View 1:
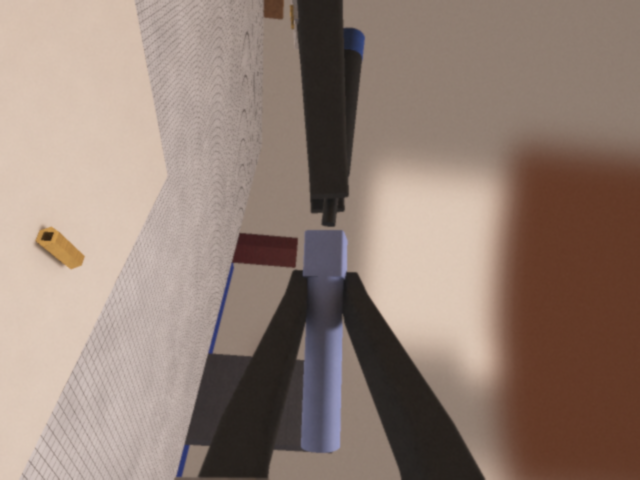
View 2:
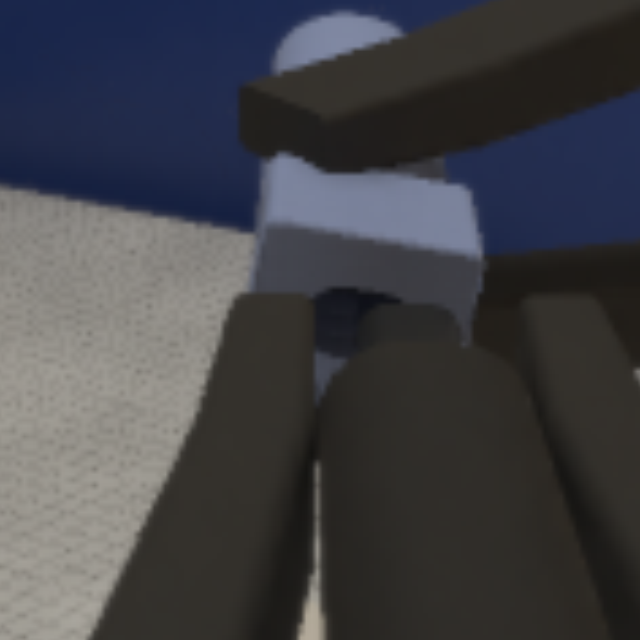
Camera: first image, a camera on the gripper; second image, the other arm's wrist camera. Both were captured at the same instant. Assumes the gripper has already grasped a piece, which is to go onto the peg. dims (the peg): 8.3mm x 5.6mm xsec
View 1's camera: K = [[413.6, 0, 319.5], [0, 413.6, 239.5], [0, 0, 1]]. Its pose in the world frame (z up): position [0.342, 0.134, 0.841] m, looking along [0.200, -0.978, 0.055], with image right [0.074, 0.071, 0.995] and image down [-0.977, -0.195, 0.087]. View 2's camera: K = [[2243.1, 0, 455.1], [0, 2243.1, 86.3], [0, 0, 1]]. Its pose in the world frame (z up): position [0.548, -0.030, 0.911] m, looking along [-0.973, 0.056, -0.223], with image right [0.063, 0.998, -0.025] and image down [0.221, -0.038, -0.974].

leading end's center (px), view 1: (326, 235)
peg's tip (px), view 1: (328, 224)
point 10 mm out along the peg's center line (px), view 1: (325, 249)
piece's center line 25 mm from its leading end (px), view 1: (325, 297)
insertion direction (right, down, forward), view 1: [0.12, -0.97, 0.19]
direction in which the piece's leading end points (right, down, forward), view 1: [0.03, -0.98, 0.21]
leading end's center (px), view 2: (359, 325)
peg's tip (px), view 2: (408, 338)
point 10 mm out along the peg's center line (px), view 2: (402, 303)
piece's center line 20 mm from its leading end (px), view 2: (357, 243)
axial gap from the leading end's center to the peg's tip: 4 mm
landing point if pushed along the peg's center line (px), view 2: (360, 338)
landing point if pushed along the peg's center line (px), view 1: (327, 226)

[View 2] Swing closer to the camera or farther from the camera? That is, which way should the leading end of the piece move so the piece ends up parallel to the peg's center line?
closer

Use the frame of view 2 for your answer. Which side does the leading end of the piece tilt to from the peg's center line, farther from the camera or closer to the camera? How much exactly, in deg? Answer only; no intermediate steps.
4° farther

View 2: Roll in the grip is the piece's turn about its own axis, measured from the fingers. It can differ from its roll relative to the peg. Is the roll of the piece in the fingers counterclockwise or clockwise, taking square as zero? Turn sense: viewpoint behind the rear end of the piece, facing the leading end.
counterclockwise

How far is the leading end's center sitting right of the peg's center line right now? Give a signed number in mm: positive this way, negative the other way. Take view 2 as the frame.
-4

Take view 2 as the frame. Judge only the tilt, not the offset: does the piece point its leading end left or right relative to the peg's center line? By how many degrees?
2° left

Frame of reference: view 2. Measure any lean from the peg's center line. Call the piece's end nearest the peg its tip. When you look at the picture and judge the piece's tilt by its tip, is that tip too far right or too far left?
The tip is too far left.

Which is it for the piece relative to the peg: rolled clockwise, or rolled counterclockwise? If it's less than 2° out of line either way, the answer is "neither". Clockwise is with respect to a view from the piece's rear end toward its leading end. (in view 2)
counterclockwise

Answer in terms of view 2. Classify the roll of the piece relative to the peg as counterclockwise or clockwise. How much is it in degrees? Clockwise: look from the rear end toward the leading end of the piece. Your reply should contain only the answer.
9° counterclockwise

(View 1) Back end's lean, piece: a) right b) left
a

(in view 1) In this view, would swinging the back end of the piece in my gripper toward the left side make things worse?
No
